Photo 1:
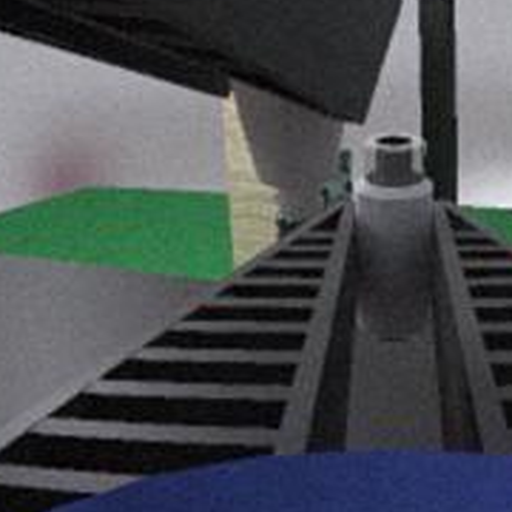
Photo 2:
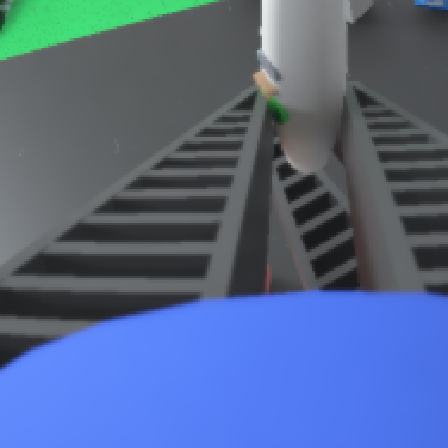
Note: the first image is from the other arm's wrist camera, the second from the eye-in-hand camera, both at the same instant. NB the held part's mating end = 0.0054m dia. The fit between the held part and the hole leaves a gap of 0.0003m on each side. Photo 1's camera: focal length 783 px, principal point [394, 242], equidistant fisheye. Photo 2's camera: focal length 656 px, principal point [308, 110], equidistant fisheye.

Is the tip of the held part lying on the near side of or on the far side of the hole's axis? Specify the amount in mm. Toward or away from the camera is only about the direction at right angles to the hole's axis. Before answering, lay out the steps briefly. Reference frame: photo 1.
Photo 1: leading end at [300, 211], hole at [394, 140]
Photo 2: leading end at [308, 165], hole at [278, 63]
Let g be the gap along the axis, d the offset away from photo 1's camera, and s the offset to the right in photo 1
s ≈ -13.2 mm
In photo 1 it looks -8.5 mm out along the axis: 0.96 g + 0.29 d + 0.02 s = -8.5
In photo 2 it looks 3.5 mm across the axis (right is positive): -0.44 d + 0.9 s = 3.5
Solving: g = 2.0 mm, d = -35.0 mm
Answer: near side, 35.0 mm
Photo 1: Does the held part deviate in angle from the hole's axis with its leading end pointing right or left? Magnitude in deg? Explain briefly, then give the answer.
Leading end at [300, 211]
10 mm back along its center line: [294, 136]
If it were straight, that would be at [297, 132]
The difference has a component of 2.0 px left
At about 8.56 px/mm, that's 2.0 / 8.56 = 0.2 mm
Its back end leans asin(0.2 / 10) = 1° that way, so its leading end points right
Answer: right, 1°
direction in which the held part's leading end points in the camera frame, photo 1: [0.02, 0.85, 0.53]
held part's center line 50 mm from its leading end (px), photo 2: [304, 33]
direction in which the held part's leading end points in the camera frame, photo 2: [0.02, 0.54, 0.84]
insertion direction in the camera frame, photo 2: [0.07, 0.64, 0.77]
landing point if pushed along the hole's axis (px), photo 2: [309, 169]
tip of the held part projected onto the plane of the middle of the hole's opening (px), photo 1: [301, 224]
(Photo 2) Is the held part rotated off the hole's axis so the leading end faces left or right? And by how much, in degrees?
left, 2°
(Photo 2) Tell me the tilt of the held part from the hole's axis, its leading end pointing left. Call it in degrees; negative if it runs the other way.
2
